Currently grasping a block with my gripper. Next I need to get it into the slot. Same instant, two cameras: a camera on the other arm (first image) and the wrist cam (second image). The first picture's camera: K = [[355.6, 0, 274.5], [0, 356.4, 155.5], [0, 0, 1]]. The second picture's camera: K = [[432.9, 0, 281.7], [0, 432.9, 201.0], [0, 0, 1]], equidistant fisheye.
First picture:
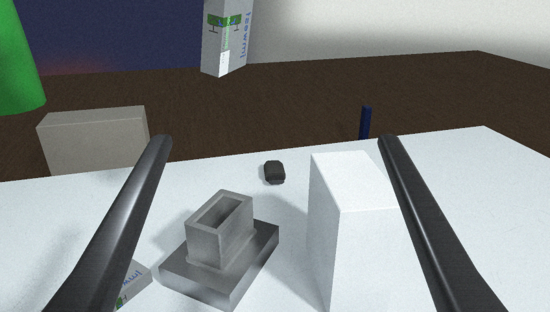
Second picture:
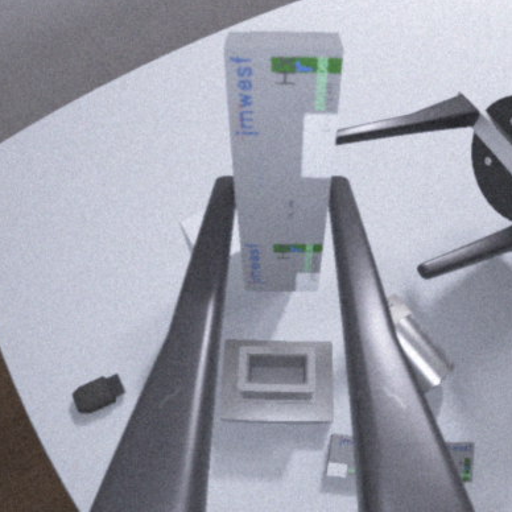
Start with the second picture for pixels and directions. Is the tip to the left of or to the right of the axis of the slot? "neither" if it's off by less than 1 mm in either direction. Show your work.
Tip at (281, 280), slot at (276, 368)
Gap along the axis ≈ 88.3 mm
Pushed straight in, it lands at (281, 349)
Its miss has a component of 5.1 px right
Scale that way ≈ 1.87 px/mm
Offset = 5.1 / 1.87 = 2.7 mm
So: Right
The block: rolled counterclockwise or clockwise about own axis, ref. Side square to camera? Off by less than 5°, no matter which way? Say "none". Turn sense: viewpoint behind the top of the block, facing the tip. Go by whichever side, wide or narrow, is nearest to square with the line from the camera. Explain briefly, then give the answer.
Across its tip, its midline runs from (245, 280) to (317, 280)
Square to the camera, that would run from (245, 279) to (317, 280)
So it's rolled about 0°
So: none
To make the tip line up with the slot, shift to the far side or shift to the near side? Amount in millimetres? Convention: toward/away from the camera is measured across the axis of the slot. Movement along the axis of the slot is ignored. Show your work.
The second picture: tip at (281, 280), slot at (276, 368)
The first picture: tip at (224, 68), slot at (220, 209)
Let g be the gap along the axis, d the offset away from the second picture's camera, and s the offset to the right in the second picture
s ≈ 2.7 mm
In the second picture it looks 31.6 mm out along the axis: 0.24 g + 0.97 d - 0.02 s = 31.6
In the first picture it looks 66.9 mm out along the axis: 0.81 g - 0.32 d - 0.49 s = 66.9
Solving: g = 88.5 mm, d = 10.7 mm
So: 10.7 mm to the near side
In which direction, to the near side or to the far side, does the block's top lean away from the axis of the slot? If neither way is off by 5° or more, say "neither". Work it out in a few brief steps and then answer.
Tip at (281, 280)
50 mm back along its center line: (282, 173)
If it were straight, that would be at (281, 197)
The difference has a component of 25.9 px to the far side
At about 2.94 px/mm, that's 25.9 / 2.94 = 8.8 mm
Its top leans asin(8.8 / 50) = 10° that way, so its tip points to the near side
So: Far side
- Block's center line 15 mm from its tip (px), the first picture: (227, 36)
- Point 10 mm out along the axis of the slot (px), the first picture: (218, 196)
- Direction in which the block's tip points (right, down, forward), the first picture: [-0.16, 0.84, 0.52]
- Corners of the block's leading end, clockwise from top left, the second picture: (246, 269), (316, 269), (317, 291), (244, 291)
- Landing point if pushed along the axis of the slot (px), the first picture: (233, 216)
